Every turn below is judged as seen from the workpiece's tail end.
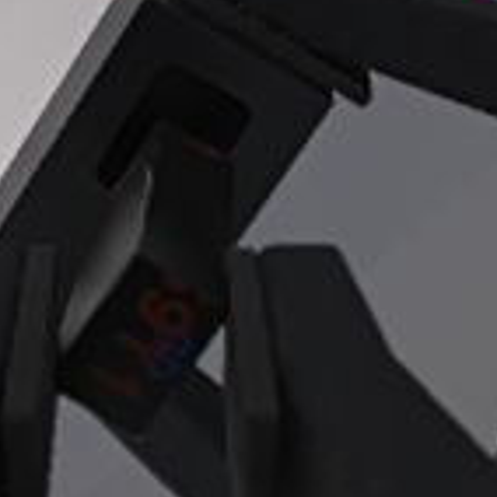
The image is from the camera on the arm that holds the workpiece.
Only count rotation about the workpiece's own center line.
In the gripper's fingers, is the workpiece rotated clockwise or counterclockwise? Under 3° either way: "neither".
clockwise

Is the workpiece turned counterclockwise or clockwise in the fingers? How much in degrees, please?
clockwise, 32°
